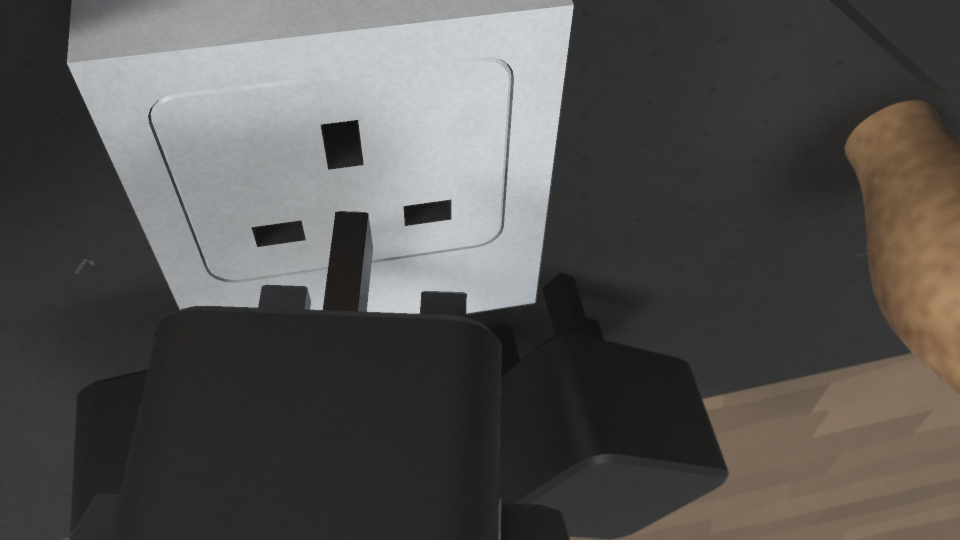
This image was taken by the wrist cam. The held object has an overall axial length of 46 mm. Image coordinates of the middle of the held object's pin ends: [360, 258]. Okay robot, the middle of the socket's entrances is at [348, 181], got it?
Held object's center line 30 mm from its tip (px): [335, 481]
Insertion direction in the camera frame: [-0.19, -0.81, 0.55]
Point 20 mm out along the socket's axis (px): [366, 301]
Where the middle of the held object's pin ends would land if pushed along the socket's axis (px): [348, 181]
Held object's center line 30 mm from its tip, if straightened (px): [392, 470]

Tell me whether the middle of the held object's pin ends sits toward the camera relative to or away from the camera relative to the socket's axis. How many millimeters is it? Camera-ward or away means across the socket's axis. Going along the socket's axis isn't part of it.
0.0 mm

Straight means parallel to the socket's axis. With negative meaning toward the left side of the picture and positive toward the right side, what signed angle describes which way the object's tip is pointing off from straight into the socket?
+13°

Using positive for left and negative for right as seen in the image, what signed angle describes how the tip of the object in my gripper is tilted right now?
-13°

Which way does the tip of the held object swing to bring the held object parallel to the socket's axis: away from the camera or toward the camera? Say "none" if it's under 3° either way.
Away
